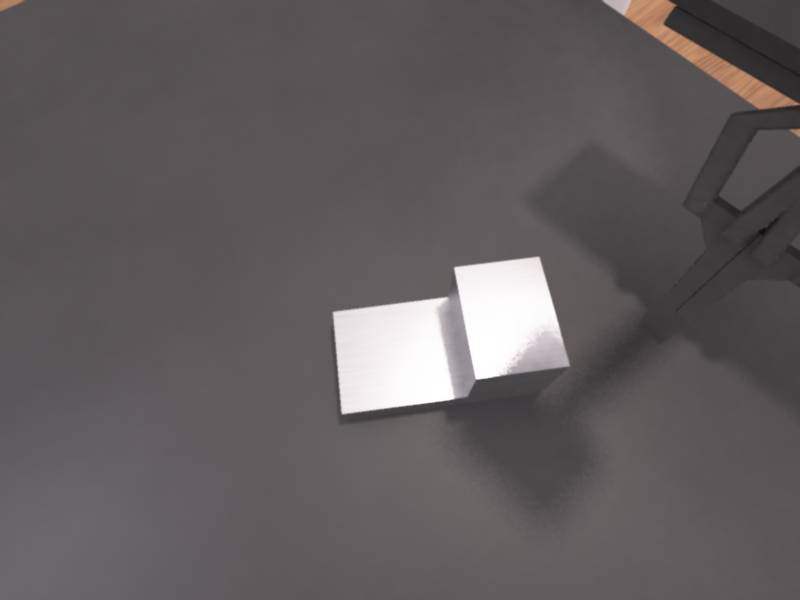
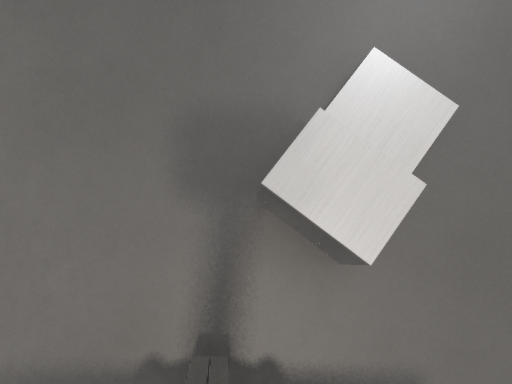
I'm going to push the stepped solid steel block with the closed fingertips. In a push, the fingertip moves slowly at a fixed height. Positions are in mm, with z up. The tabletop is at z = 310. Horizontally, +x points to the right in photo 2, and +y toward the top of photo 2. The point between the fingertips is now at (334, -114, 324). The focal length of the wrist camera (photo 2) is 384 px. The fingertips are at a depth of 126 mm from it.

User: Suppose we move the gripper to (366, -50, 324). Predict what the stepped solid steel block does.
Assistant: It slides, and turns clockwise by about 15° (seen from above).

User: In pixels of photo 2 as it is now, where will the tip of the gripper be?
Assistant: (305, 177)

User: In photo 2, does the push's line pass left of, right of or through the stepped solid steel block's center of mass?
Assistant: Left of it

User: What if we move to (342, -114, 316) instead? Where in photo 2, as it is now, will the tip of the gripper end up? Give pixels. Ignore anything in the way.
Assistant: (237, 364)

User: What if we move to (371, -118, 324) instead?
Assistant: (323, 380)
